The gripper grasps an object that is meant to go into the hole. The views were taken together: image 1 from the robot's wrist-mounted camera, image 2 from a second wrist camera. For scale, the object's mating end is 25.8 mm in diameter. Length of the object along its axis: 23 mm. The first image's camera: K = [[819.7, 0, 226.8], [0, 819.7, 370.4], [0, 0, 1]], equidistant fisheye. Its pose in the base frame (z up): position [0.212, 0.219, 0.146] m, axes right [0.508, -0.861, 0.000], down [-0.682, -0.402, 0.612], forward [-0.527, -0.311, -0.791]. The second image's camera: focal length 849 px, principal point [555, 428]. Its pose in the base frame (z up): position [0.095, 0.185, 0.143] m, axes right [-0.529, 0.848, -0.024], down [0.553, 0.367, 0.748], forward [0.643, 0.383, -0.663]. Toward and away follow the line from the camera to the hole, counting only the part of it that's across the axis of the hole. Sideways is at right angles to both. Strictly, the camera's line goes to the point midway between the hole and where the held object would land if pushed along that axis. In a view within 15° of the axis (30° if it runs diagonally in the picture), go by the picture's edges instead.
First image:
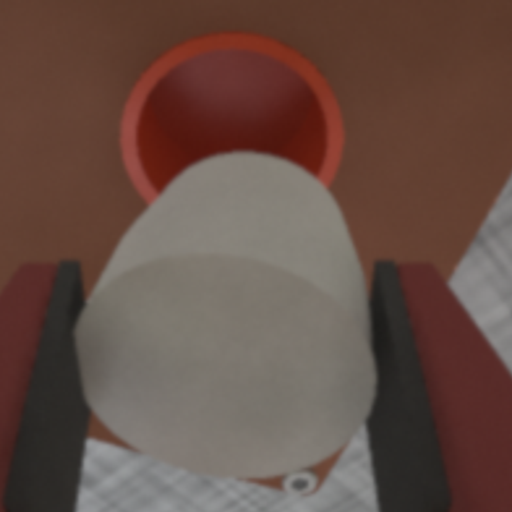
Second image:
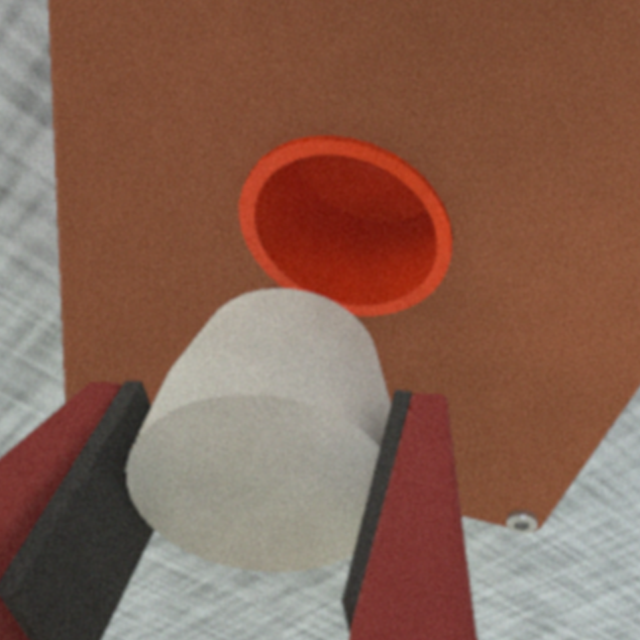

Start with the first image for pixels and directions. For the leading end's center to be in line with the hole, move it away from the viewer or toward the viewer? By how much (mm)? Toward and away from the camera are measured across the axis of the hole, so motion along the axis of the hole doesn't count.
toward, 0.8 mm
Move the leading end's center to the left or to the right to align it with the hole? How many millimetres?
left, 1.8 mm
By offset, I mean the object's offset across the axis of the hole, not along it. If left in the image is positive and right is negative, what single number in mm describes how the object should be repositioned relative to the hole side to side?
+1.8 mm
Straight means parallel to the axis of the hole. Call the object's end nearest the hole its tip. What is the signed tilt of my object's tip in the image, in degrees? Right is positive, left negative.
8°
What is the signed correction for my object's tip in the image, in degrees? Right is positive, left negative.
-8°
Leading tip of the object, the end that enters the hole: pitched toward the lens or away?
Toward the lens
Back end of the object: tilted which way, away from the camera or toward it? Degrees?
Away from the camera, 5°
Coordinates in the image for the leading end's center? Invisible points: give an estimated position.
[249, 237]
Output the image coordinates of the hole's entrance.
[232, 140]
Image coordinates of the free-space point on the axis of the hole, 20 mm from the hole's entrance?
[232, 203]
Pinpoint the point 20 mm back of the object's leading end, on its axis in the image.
[225, 359]
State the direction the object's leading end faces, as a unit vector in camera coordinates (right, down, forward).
[0.13, -0.68, 0.72]
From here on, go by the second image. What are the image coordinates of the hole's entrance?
[346, 236]
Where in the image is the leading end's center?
[291, 359]
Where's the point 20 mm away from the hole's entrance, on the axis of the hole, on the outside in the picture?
[318, 326]
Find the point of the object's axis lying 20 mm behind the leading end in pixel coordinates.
[270, 473]
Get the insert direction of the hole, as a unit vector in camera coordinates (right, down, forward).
[0.02, -0.75, 0.66]
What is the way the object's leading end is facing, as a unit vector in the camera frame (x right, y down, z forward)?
[-0.11, -0.68, 0.73]
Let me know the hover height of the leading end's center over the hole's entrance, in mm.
27.0 mm
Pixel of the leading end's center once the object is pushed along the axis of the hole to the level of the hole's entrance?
[333, 231]
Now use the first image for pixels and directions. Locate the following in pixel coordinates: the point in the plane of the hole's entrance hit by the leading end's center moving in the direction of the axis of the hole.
[245, 145]
